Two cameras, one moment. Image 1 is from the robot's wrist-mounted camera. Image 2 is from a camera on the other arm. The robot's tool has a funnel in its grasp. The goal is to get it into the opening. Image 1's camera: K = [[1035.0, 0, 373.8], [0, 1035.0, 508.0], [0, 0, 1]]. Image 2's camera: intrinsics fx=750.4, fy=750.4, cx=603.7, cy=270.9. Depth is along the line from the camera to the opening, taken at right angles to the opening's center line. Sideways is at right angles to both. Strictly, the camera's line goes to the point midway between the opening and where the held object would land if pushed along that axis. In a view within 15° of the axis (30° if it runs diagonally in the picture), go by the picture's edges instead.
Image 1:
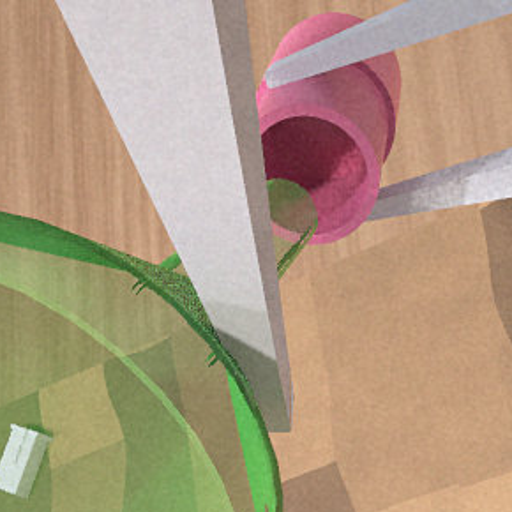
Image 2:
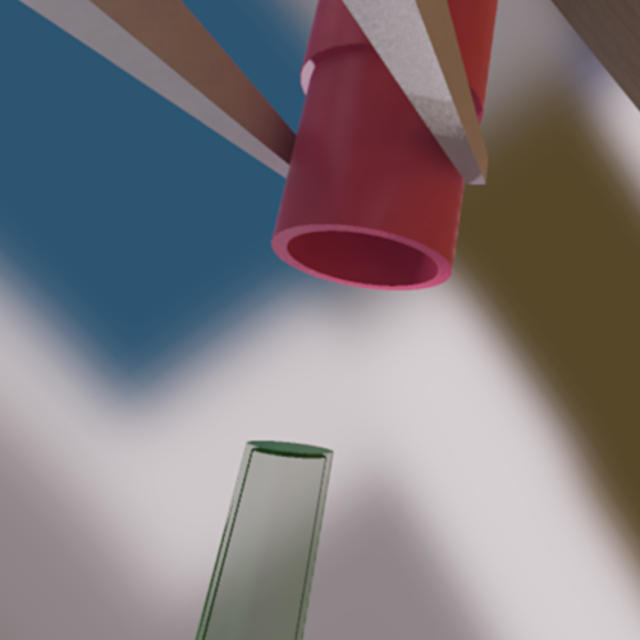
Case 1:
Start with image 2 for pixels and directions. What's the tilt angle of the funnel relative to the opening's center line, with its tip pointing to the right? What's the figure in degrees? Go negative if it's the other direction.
0.8
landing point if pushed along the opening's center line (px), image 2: (329, 256)
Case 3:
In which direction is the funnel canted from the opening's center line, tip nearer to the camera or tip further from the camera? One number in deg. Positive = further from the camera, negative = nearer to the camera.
-13.0
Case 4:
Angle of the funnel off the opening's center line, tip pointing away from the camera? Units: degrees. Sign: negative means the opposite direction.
-13.0
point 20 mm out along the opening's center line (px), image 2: (340, 391)
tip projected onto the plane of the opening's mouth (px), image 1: (304, 149)
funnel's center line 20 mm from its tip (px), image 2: (258, 600)
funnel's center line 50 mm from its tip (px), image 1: (138, 361)
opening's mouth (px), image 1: (307, 177)
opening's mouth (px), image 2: (364, 261)
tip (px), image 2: (291, 446)
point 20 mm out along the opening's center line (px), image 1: (293, 223)
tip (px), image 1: (284, 214)
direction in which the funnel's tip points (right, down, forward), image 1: [0.28, -0.57, 0.77]
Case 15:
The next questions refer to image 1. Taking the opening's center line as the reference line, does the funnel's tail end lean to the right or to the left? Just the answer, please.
left
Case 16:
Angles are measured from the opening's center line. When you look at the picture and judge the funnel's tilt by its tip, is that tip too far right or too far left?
The tip is too far right.
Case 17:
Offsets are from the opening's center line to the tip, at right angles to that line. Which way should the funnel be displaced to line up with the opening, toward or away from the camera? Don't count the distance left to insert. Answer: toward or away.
away
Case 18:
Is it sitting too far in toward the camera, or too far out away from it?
Too far in toward the camera
